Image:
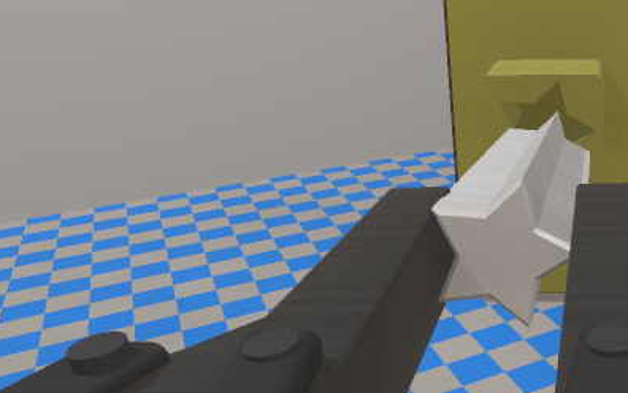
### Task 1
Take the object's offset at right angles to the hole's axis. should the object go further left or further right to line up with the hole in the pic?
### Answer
further left
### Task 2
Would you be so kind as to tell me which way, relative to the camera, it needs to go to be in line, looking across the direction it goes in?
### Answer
Toward the camera
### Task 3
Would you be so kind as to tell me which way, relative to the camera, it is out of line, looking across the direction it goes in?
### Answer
Away from the camera
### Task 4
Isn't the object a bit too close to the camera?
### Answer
No
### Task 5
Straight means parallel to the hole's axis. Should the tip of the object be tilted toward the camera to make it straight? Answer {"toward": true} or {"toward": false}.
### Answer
{"toward": true}
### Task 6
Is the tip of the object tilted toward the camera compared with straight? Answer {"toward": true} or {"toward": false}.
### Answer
{"toward": false}
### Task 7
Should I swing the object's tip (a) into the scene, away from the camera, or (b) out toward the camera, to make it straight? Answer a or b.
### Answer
b
